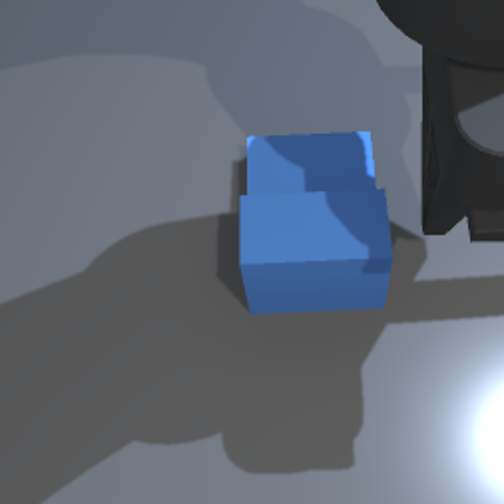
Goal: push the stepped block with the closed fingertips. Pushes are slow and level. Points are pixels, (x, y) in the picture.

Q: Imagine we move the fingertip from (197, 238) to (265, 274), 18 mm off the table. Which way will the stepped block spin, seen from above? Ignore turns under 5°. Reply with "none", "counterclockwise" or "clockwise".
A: counterclockwise

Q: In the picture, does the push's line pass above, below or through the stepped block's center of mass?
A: Below it

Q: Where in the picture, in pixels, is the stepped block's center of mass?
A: (313, 227)

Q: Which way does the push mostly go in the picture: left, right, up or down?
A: right
